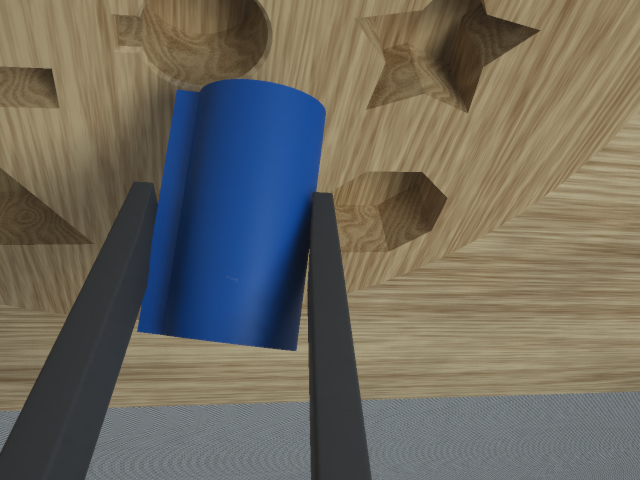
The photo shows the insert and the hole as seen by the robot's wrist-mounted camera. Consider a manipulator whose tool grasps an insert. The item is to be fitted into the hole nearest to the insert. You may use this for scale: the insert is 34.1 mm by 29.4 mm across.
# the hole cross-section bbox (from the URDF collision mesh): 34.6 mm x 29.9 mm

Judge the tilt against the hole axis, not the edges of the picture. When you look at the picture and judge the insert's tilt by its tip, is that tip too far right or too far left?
The tip is too far right.
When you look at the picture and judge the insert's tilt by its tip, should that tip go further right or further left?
The tip should go further left.
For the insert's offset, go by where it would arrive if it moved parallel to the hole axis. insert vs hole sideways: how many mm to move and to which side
12.2 mm, left
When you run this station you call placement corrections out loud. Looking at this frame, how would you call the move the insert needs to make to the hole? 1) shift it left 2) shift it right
1
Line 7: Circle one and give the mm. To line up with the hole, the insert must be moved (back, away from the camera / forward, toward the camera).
Forward, toward the camera, 7.7 mm
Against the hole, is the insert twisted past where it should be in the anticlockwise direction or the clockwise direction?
anticlockwise
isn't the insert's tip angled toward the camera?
yes
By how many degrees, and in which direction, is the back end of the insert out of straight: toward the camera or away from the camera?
27°, away from the camera
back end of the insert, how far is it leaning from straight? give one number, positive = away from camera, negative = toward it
+27°
